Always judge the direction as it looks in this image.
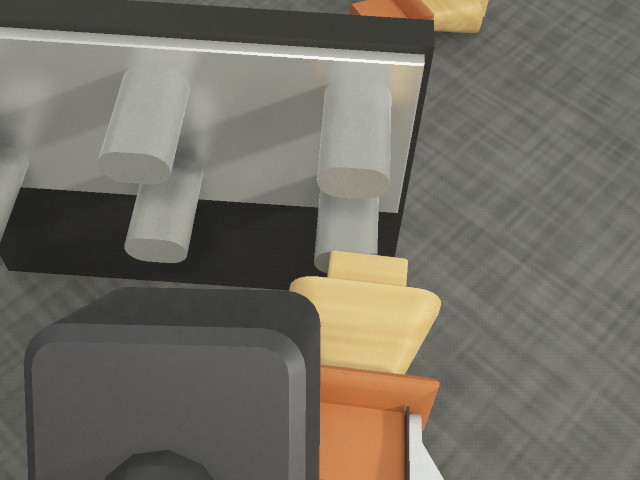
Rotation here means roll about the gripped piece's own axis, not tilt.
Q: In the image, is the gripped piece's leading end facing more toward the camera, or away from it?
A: away
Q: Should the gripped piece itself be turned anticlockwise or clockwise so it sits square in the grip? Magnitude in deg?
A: anticlockwise, 4 degrees
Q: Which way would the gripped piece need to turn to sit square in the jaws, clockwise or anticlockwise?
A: anticlockwise
